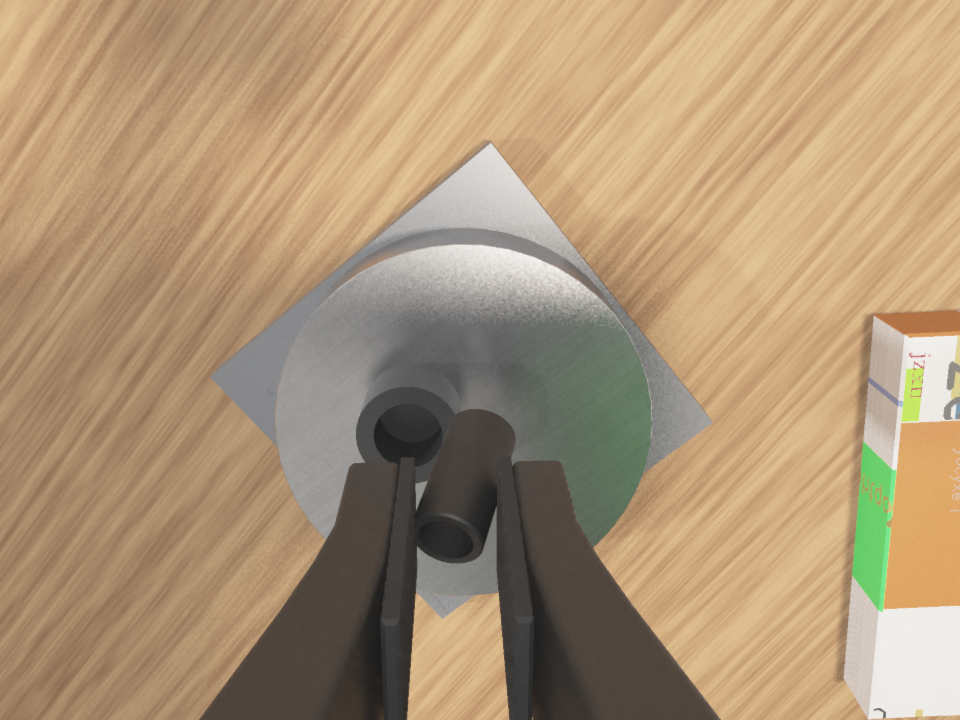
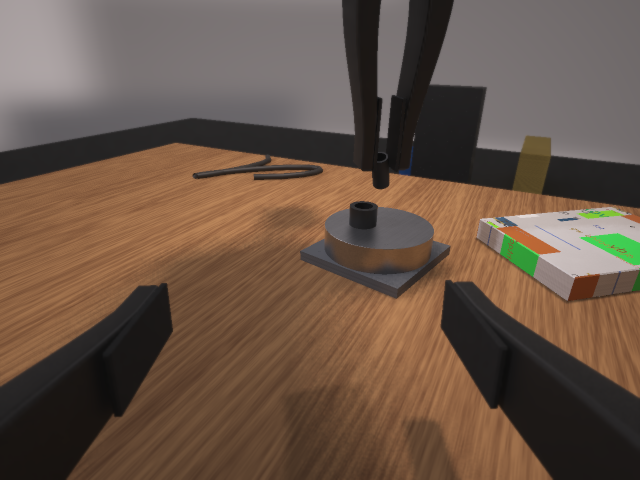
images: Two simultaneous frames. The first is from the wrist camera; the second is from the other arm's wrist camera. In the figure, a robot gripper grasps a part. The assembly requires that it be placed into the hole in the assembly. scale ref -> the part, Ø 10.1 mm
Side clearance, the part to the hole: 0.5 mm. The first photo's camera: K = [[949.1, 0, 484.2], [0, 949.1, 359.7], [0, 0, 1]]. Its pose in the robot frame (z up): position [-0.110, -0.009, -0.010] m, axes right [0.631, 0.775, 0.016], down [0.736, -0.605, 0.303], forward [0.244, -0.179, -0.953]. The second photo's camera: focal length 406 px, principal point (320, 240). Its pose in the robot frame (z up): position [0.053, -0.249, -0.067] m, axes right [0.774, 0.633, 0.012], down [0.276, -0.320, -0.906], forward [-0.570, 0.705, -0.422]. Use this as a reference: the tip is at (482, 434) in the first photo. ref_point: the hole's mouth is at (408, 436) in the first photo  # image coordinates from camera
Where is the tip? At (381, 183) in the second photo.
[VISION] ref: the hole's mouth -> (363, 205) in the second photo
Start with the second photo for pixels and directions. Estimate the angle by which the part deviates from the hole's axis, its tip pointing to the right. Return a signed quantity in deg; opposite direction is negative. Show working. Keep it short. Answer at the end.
Tip at (381, 183)
20 mm back along its center line: (379, 157)
If it were straight, that would be at (383, 150)
The difference has a component of 3.9 px to the left
At about 1.75 px/mm, that's 3.9 / 1.75 = 2.2 mm
Its back end leans asin(2.2 / 20) = 6° that way, so its tip points to the right
Final answer: +6
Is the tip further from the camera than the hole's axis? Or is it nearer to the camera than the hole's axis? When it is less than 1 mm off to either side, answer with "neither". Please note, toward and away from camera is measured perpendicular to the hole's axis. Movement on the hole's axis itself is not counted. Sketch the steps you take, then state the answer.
The second photo: tip at (381, 183), hole at (363, 205)
The first photo: tip at (482, 434), hole at (408, 436)
Let g be the gap along the axis, d the offset away from the second photo's camera, and s the offset to the right in the second photo
s ≈ 9.4 mm
In the second photo it looks 13.9 mm out along the axis: 0.94 g + 0.34 d - 0.01 s = 13.9
In the first photo it looks -1.9 mm out along the axis: 0.38 g - 0.91 d + 0.16 s = -1.9
Solving: g = 11.8 mm, d = 8.7 mm
Final answer: further
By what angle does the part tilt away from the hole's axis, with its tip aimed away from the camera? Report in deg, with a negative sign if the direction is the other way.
+26
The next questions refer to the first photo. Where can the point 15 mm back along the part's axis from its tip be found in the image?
(456, 510)
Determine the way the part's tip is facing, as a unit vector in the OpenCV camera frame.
[0.24, -0.63, 0.74]
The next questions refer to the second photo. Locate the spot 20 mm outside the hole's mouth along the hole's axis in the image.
(365, 173)
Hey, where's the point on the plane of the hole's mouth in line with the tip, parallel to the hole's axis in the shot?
(379, 201)
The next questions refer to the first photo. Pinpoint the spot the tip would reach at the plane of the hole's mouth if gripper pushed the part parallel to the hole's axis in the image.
(481, 406)
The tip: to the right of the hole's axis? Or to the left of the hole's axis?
right
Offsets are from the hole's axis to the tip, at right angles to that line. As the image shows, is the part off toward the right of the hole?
Yes
